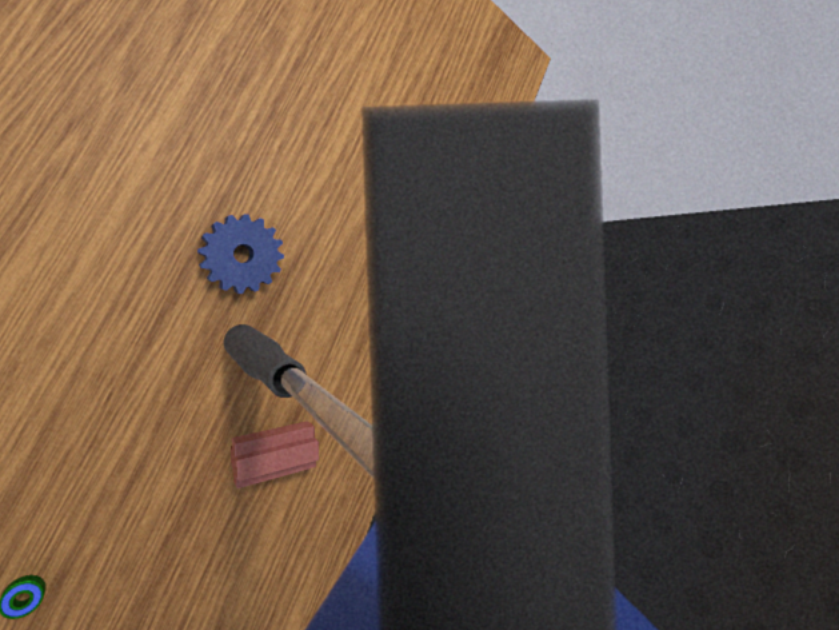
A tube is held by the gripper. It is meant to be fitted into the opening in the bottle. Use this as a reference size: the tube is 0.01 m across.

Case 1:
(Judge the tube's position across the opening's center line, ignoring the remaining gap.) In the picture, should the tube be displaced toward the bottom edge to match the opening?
Yes
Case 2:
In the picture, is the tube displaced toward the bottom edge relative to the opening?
No
